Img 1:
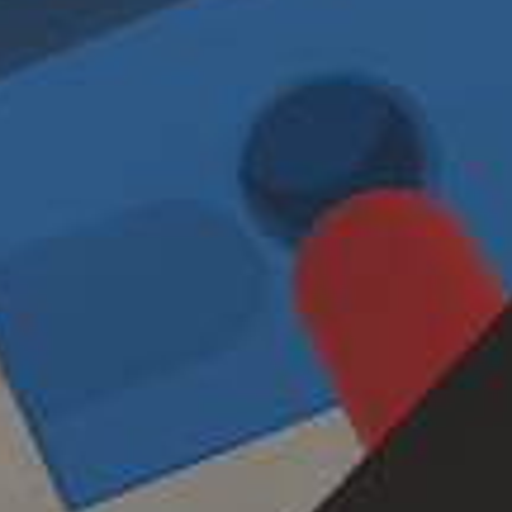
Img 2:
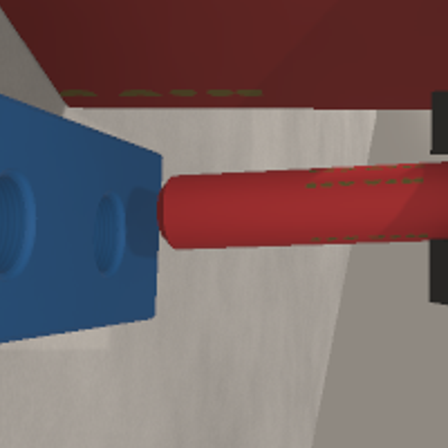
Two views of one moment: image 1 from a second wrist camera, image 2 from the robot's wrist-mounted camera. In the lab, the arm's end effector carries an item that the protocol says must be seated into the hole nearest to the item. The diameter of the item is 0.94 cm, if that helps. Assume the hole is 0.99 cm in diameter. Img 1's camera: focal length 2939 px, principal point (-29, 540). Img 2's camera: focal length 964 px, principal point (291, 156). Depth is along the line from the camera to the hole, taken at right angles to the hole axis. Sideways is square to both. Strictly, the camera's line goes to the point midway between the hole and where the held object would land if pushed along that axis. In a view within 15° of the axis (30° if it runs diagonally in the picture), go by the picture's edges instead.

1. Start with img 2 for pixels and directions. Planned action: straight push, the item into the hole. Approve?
Not yet. Tilt the item's back end 3.7° down in the image, pivoting on its tip. Shift the item 3 mm down in the image. Then guide it straight in.

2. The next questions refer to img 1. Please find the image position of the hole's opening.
(333, 175)

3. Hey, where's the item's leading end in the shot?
(377, 266)

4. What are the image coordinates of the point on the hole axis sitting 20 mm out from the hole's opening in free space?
(395, 302)

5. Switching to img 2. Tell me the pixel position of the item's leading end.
(166, 212)

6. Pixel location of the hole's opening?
(110, 234)

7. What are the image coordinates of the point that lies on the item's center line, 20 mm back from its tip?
(320, 206)

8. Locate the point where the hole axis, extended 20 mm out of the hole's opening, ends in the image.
(262, 238)

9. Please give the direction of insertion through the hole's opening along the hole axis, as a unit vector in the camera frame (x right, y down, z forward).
[-0.98, -0.01, 0.18]

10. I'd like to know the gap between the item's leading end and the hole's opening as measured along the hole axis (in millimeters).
7

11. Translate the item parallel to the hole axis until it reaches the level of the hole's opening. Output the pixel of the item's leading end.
(111, 211)

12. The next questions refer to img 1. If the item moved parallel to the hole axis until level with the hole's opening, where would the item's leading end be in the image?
(355, 221)
